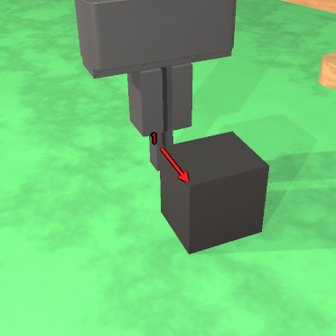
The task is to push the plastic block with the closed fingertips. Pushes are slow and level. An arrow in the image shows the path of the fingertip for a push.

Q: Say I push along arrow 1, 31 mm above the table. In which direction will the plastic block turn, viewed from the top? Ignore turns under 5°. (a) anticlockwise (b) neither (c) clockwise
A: a
